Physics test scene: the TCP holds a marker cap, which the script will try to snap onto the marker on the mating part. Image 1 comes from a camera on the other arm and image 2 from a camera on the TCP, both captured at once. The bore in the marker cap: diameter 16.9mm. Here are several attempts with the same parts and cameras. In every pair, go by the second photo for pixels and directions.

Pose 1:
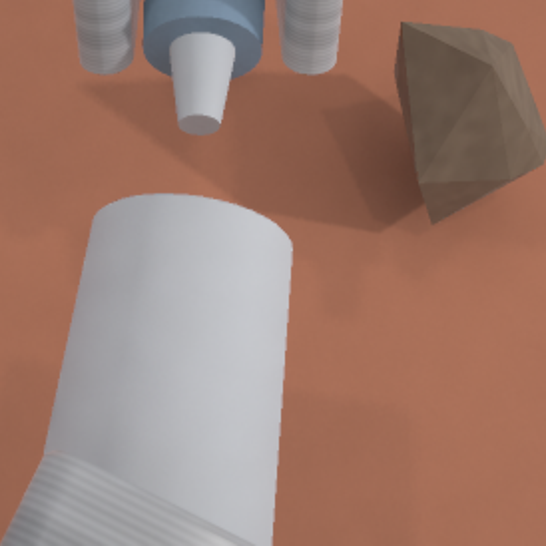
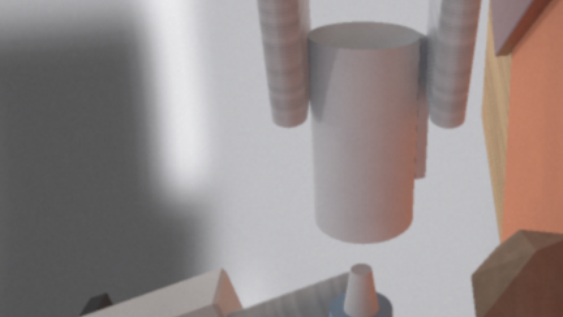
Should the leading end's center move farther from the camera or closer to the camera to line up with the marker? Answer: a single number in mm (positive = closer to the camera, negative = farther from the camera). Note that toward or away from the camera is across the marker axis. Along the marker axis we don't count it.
-0.2
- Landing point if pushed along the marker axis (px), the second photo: (363, 269)

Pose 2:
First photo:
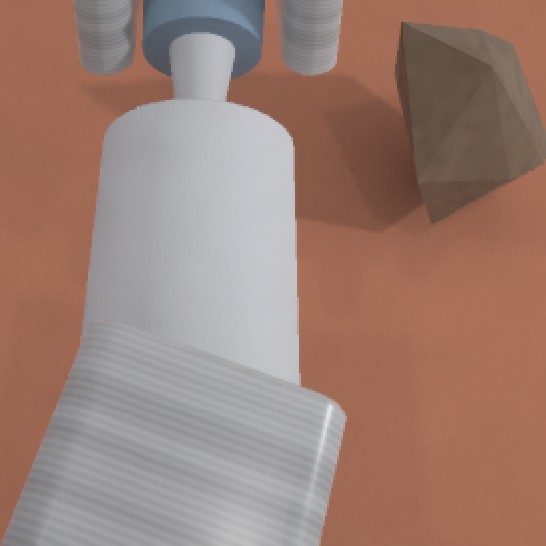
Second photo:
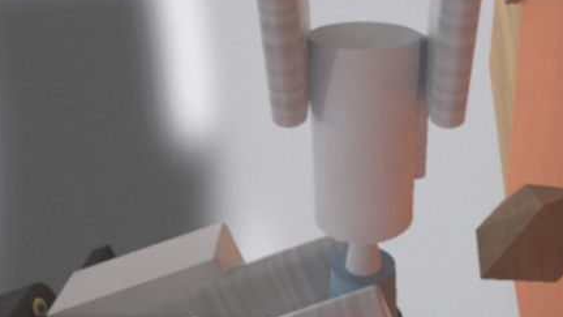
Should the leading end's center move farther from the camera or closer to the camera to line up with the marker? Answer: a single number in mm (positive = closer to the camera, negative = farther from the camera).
0.0
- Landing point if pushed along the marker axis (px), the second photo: (363, 226)

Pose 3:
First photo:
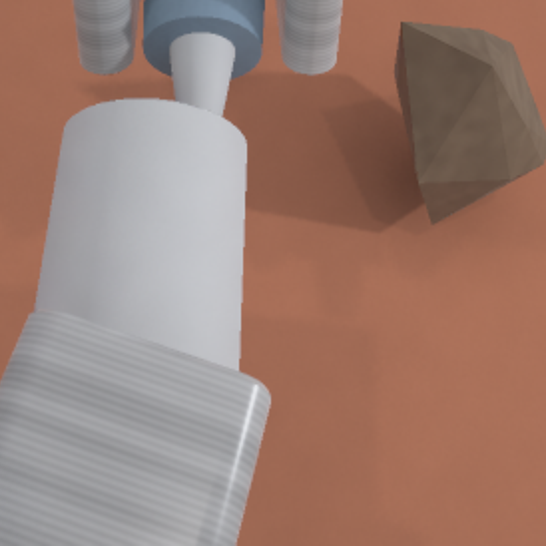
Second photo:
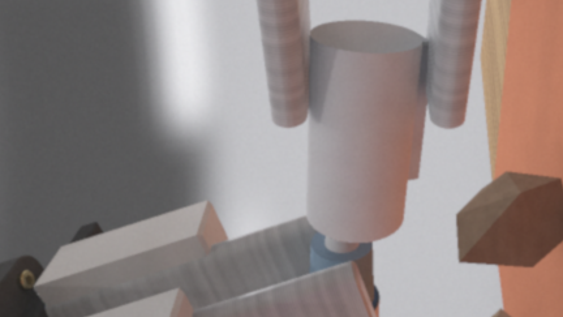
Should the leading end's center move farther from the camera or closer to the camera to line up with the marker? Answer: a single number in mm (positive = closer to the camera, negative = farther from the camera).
-4.7
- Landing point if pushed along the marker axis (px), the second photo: (355, 217)

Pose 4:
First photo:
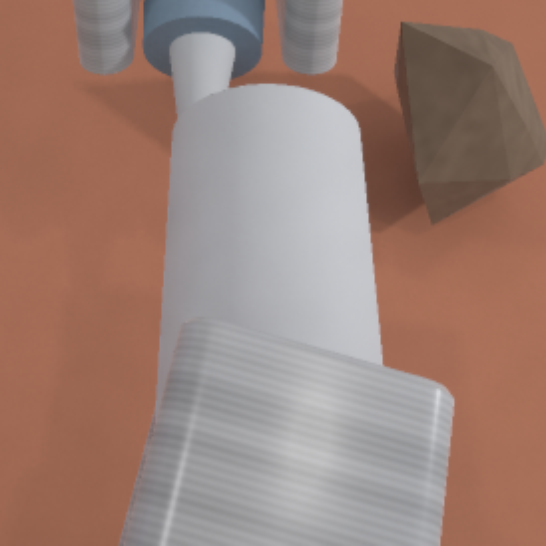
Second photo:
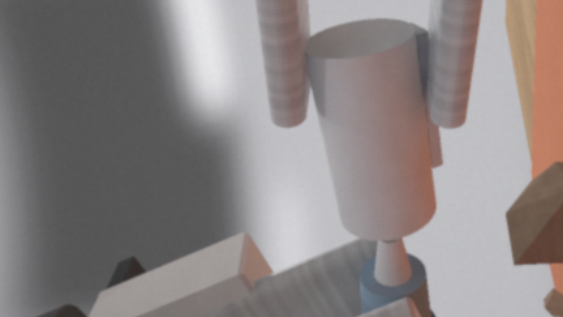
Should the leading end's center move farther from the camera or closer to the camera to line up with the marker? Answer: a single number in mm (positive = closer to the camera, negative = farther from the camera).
7.4
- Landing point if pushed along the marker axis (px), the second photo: (388, 213)

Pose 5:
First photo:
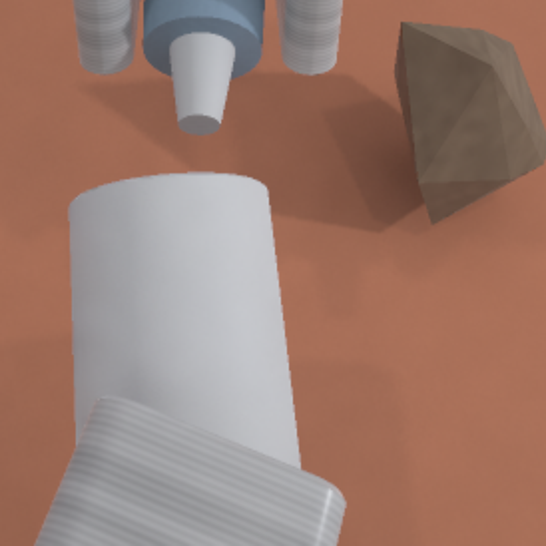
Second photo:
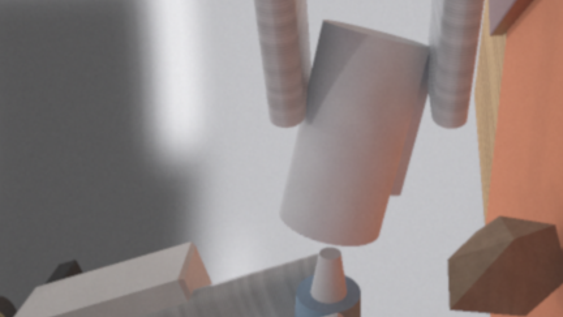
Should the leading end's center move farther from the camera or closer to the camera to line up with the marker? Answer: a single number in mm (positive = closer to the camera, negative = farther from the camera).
-2.8
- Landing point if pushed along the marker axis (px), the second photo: (328, 260)

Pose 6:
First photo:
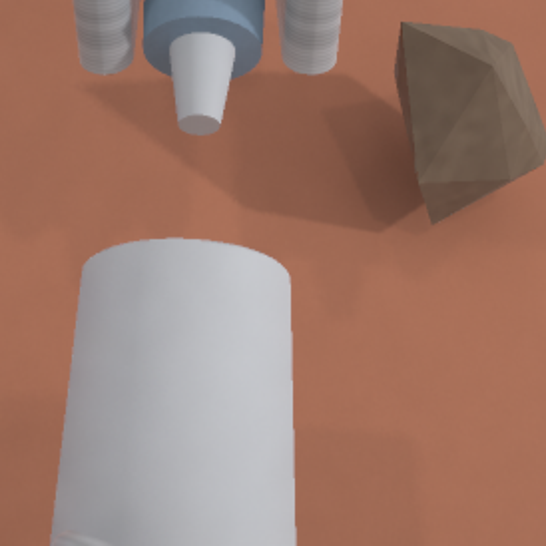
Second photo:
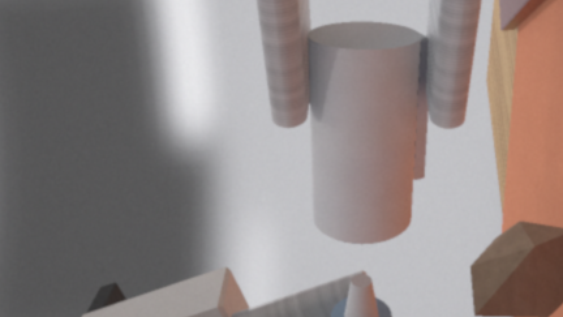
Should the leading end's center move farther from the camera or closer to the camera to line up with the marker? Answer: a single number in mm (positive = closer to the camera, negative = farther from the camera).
-0.6
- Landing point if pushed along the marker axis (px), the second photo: (362, 282)
